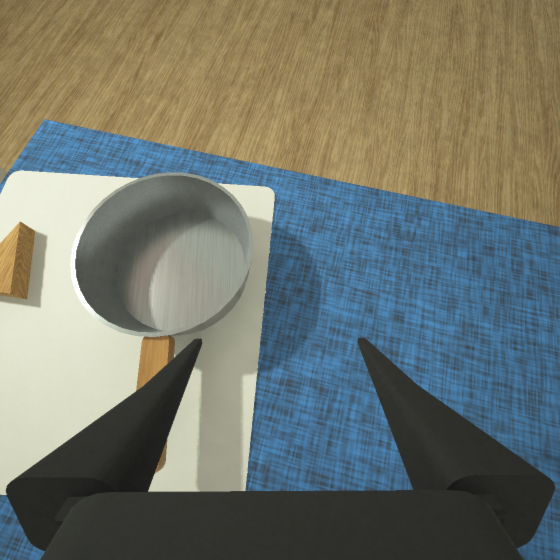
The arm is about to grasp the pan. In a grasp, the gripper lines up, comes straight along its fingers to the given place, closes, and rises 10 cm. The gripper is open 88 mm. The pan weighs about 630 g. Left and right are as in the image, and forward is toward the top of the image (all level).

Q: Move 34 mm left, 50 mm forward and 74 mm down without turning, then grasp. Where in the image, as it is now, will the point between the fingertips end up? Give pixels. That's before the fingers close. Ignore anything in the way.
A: (240, 293)

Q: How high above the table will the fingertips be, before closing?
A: 49 mm

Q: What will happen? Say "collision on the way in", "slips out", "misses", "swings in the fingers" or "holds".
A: swings in the fingers

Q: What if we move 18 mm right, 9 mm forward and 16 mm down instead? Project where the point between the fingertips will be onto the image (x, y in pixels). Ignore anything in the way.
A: (308, 330)
